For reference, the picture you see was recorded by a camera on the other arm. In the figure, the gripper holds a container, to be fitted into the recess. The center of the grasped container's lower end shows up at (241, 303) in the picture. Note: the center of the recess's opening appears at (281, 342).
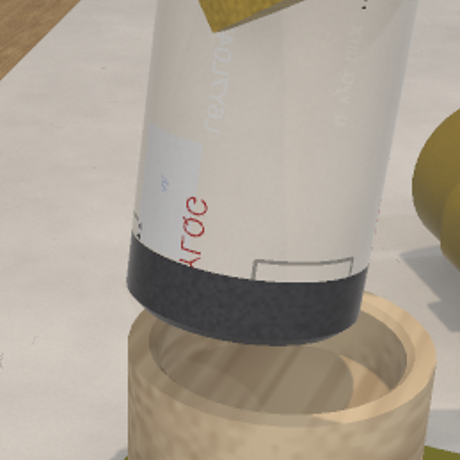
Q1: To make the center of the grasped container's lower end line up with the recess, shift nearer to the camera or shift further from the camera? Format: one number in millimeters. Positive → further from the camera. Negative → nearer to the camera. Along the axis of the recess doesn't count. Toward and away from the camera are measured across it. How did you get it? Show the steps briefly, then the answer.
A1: Lower end at (241, 303), recess at (281, 342)
Gap along the axis ≈ 9.9 mm
Pushed straight in, it lands at (239, 347)
Its miss has a component of 7.7 px nearer to the camera
Scale that way ≈ 2.5 px/mm
Offset = 7.7 / 2.5 = 3.1 mm
=> 3.1
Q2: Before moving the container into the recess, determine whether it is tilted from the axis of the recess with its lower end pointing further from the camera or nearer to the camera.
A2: Nearer
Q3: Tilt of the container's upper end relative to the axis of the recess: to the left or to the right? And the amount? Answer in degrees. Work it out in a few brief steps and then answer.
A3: Lower end at (241, 303)
50 mm back along its center line: (280, 41)
If it were straight, that would be at (254, 47)
The difference has a component of 25.3 px to the right
At about 5.72 px/mm, that's 25.3 / 5.72 = 4.4 mm
Its upper end leans asin(4.4 / 50) = 5° that way, so its lower end points to the left
=> Right, 5 degrees
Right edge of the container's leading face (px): (346, 318)
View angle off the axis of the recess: 61 degrees
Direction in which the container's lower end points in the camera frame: [-0.12, 0.91, 0.40]
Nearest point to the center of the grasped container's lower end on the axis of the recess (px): (284, 298)
